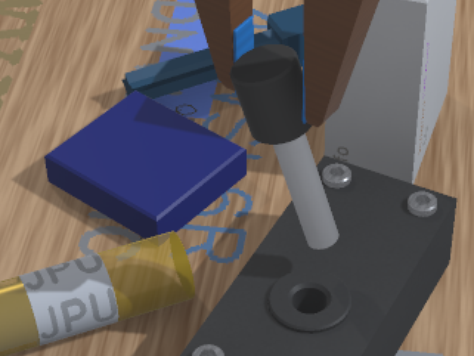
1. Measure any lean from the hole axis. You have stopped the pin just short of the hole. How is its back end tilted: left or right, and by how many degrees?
Left, 16°
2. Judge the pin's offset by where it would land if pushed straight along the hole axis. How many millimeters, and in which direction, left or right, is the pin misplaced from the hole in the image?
2.6 mm, right
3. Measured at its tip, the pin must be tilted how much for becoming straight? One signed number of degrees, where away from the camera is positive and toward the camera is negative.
+4°
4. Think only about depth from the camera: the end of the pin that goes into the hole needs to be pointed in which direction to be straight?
Away from the camera
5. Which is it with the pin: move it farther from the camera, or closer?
Move it closer to the camera, 8.8 mm.
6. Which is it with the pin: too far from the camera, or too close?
Too far from the camera, 8.8 mm.
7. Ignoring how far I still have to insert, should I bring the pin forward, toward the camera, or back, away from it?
I should bring it forward.
